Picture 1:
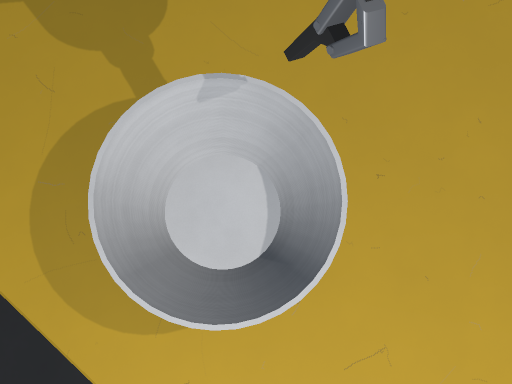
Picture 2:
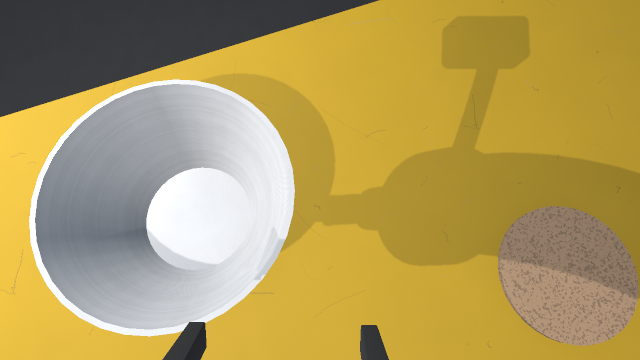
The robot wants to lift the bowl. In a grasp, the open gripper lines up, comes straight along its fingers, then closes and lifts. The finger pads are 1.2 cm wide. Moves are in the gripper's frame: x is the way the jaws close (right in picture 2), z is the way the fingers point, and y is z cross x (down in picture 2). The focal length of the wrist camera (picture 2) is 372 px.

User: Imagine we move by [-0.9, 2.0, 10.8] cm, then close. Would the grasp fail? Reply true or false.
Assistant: true

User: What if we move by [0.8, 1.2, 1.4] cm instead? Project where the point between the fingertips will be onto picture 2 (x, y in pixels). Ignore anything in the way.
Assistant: [304, 339]

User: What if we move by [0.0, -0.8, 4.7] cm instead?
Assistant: [293, 268]

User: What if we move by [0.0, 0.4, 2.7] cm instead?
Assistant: [289, 308]
